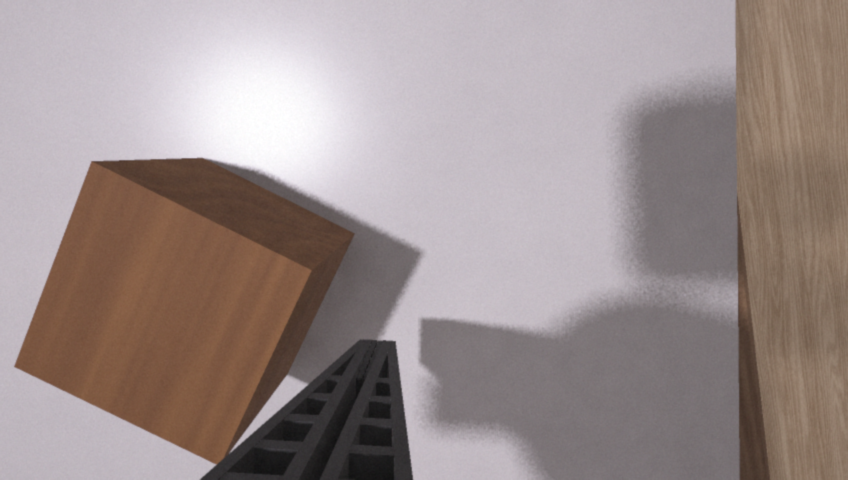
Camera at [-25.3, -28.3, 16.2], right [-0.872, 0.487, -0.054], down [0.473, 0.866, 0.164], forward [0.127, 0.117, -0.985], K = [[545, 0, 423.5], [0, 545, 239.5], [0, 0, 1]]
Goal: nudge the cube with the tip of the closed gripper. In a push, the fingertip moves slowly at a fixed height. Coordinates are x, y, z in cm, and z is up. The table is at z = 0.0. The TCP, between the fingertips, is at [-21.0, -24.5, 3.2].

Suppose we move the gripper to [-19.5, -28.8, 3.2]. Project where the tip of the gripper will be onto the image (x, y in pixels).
[241, 247]

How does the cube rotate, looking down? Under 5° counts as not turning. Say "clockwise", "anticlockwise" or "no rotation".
anticlockwise

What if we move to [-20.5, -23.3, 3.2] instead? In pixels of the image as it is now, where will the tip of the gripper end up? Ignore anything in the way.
[384, 416]

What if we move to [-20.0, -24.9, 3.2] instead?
[336, 370]
